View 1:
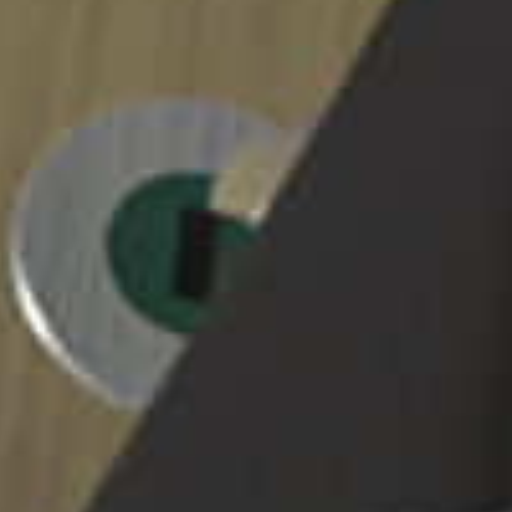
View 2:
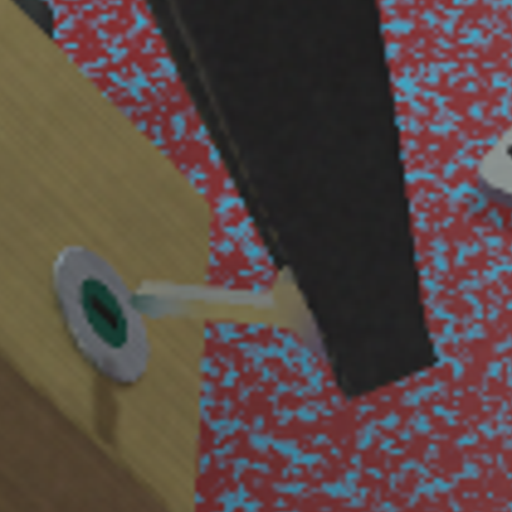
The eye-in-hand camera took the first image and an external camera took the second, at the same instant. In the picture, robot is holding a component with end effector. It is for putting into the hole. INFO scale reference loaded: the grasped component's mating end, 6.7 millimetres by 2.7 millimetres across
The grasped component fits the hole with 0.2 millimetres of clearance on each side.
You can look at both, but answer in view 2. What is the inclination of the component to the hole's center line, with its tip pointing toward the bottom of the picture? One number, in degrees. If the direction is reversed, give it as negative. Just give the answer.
-24.5
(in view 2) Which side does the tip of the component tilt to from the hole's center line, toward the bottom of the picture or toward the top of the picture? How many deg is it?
up, 24.5°
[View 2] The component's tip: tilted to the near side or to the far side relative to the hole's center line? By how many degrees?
far side, 18.9°
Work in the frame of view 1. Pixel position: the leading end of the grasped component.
x=228, y=207
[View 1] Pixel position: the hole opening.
x=199, y=255
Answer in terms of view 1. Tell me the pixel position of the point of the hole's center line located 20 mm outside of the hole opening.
x=289, y=102
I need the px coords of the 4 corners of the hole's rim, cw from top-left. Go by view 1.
x=181, y=203, x=227, y=213, x=216, y=307, x=169, y=297
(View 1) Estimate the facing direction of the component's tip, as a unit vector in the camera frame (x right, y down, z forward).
[-0.79, 0.50, 0.35]
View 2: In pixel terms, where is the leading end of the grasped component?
x=135, y=298
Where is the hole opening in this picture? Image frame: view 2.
x=104, y=313
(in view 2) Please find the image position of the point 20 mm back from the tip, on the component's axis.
x=229, y=308
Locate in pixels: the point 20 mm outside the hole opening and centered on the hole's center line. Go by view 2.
x=201, y=263
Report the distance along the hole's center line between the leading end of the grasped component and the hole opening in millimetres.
6 mm
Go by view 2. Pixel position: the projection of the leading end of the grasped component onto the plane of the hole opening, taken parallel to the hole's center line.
x=104, y=314
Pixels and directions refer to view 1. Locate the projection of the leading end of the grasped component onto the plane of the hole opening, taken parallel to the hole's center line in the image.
x=200, y=252
